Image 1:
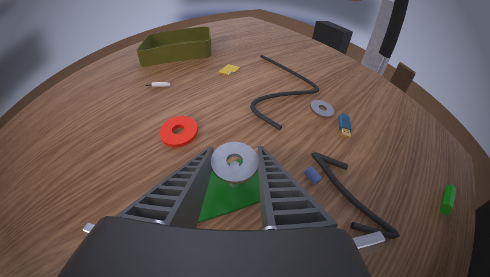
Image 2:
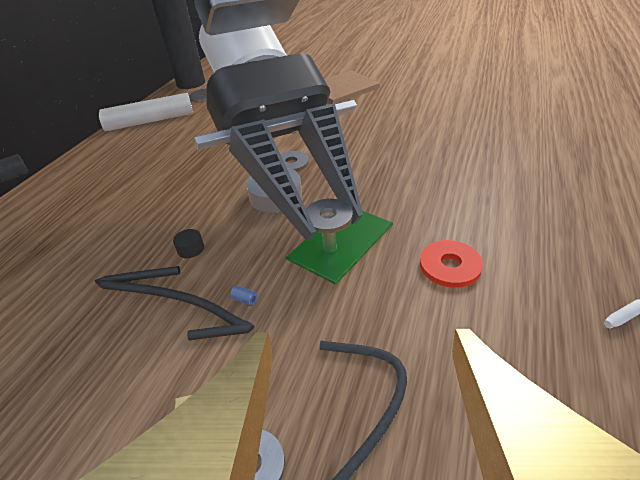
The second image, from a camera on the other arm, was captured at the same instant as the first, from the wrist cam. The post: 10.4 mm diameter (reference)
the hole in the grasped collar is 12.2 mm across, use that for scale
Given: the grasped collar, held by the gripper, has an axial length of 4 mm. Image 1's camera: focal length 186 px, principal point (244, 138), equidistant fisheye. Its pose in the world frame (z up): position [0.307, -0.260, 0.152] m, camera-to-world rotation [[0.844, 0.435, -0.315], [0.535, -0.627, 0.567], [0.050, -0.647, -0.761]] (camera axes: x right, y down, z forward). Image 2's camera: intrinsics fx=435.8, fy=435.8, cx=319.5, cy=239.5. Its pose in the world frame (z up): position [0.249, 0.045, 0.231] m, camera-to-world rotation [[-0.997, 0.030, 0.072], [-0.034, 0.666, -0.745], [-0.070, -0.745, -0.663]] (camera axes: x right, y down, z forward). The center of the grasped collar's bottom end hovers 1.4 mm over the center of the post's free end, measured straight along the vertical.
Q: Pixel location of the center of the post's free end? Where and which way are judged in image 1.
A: (234, 165)
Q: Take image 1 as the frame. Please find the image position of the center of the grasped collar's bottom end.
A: (234, 163)
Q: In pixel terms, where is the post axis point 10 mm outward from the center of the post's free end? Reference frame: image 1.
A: (234, 157)
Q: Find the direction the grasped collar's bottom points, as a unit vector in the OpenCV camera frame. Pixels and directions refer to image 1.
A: [-0.05, 0.65, 0.76]
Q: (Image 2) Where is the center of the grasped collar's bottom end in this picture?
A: (328, 217)
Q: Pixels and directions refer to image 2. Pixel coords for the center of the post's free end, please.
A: (327, 218)
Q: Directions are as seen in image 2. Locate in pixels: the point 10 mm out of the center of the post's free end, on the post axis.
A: (327, 207)
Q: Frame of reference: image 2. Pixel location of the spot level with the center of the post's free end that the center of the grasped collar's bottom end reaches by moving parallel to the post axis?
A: (328, 219)
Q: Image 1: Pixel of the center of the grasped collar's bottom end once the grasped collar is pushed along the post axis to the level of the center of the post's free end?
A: (234, 164)
